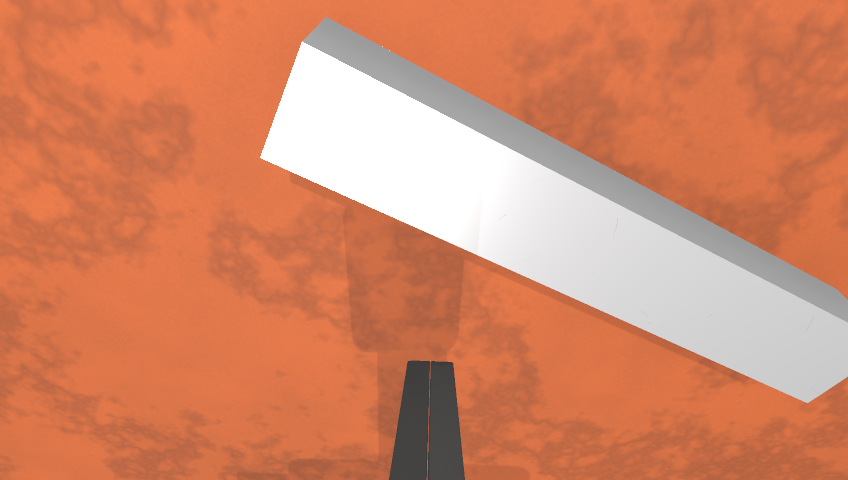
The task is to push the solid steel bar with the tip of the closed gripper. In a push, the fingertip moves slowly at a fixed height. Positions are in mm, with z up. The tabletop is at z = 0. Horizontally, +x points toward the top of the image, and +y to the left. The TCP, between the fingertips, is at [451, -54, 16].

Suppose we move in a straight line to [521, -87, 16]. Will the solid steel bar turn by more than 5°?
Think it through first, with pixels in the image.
The push goes from [430, 373] to [593, 139].
In the image, it goes mostly up.
The center of mass is at [597, 234]. Projected to the push's height, it's at [603, 247].
The push's line passes left of the center of mass.
Pushing up, left of the center of mass, turns it clockwise.
Answer: Yes.

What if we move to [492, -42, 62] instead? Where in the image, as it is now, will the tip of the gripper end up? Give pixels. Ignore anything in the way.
[352, 419]

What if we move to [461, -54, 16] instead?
[430, 346]
